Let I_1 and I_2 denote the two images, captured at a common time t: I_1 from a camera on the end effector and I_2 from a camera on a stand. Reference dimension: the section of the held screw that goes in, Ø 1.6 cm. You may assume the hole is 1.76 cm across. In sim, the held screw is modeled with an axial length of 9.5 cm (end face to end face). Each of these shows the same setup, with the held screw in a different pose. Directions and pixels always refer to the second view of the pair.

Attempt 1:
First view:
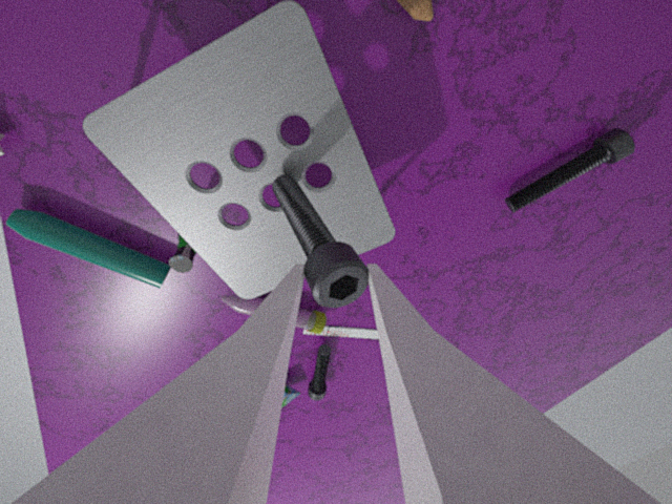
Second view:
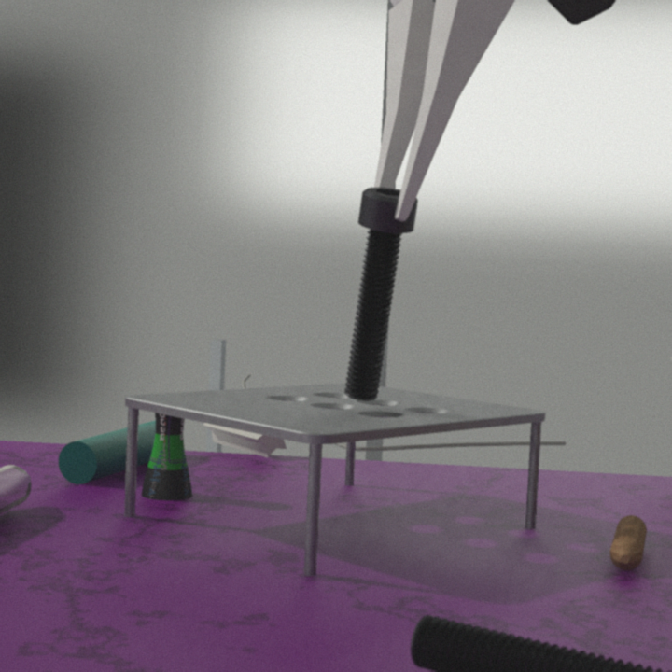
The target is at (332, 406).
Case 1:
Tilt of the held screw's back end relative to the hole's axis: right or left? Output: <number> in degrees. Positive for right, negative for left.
5
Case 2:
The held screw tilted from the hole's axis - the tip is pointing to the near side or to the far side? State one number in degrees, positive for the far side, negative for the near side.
15
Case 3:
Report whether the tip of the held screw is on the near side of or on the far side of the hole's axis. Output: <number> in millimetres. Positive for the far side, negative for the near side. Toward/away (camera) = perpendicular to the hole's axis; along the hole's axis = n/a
-2.4
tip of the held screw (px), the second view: (360, 395)
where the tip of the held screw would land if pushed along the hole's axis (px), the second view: (360, 407)

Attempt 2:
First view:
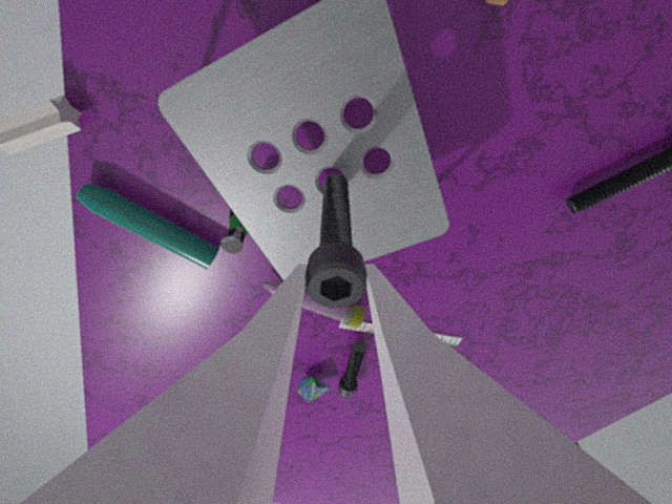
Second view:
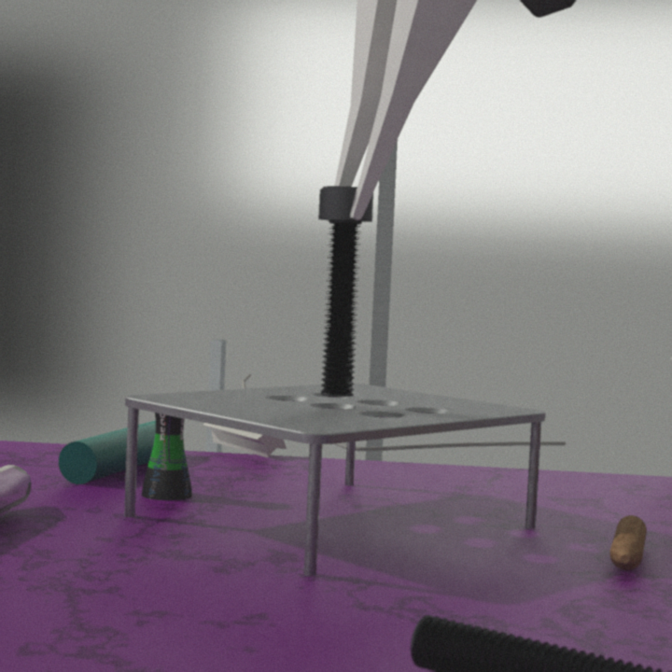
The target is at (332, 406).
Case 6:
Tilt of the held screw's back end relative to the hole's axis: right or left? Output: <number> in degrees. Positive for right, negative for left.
0
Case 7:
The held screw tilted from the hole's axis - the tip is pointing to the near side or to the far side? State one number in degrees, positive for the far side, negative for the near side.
0
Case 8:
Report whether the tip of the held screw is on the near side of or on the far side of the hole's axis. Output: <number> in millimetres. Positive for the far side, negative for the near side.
-2.3
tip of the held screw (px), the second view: (337, 395)
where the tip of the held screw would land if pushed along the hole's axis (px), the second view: (336, 406)

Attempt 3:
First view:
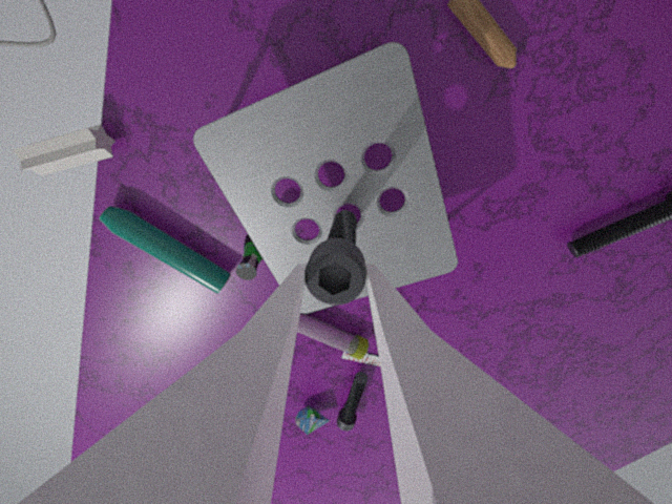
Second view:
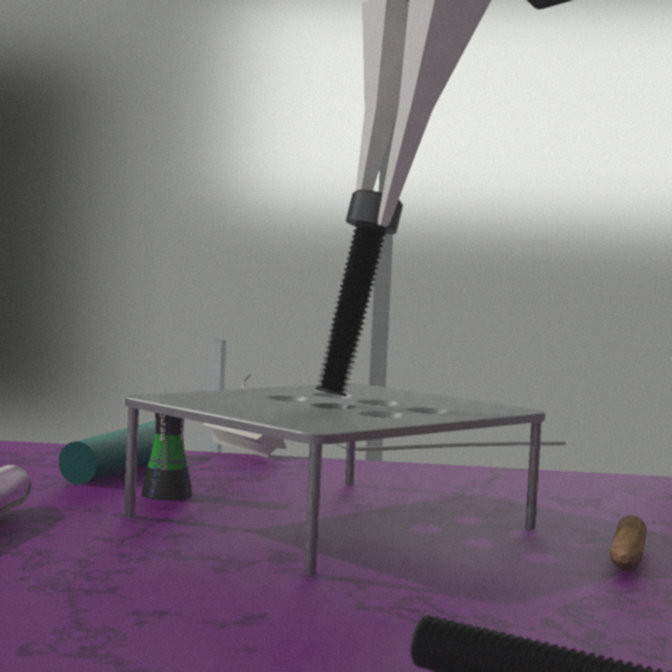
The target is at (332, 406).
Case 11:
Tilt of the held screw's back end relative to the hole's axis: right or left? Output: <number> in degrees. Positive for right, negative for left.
11
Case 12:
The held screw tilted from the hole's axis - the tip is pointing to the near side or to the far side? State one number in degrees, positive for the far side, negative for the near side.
-8
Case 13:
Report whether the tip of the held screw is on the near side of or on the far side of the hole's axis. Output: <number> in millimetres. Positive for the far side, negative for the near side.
2.0
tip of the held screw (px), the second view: (330, 393)
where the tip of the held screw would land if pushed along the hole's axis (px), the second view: (330, 405)

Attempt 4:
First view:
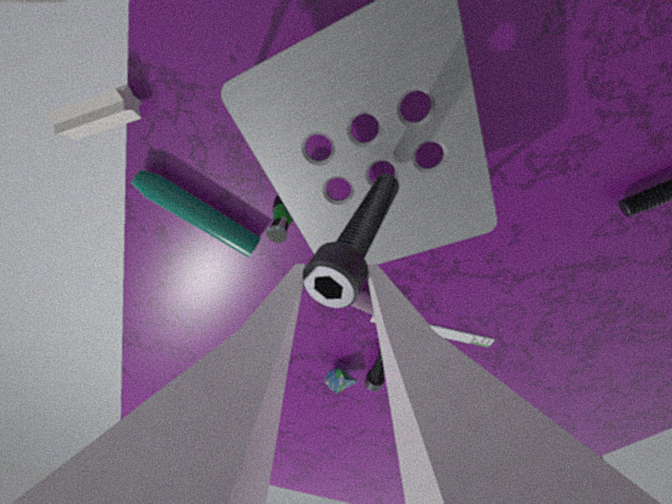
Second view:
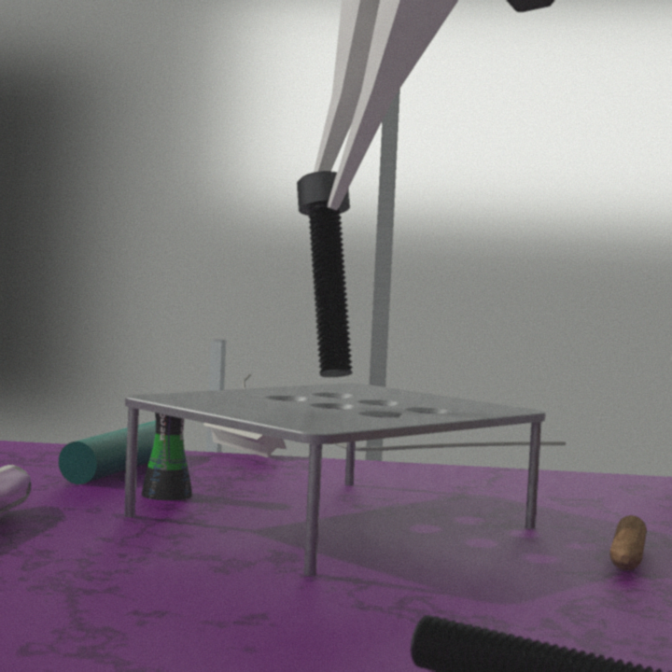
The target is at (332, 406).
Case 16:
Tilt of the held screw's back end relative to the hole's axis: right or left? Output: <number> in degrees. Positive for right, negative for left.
-7
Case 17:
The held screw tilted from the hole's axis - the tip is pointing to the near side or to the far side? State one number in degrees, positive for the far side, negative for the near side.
-16
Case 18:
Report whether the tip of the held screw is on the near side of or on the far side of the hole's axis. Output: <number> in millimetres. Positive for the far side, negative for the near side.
-2.5
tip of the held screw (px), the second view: (336, 374)
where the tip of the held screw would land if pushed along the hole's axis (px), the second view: (334, 406)

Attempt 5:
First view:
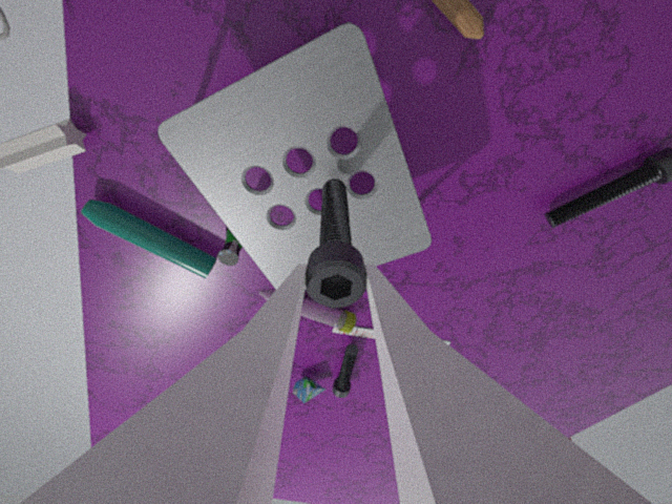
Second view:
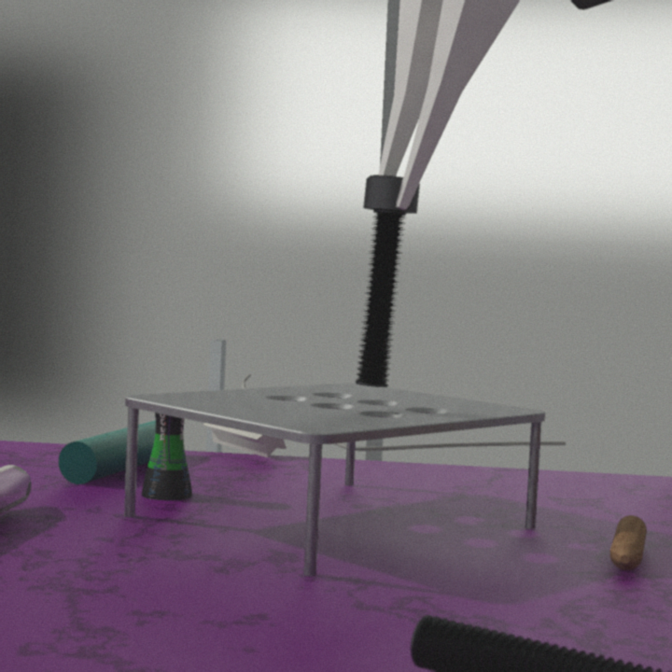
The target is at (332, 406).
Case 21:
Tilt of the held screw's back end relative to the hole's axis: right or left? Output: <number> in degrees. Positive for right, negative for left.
3
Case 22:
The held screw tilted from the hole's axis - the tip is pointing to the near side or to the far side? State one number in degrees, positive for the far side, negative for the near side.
-1
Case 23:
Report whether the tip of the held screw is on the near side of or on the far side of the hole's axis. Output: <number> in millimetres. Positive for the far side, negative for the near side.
-3.7
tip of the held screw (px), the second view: (371, 385)
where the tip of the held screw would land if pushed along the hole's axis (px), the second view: (370, 408)
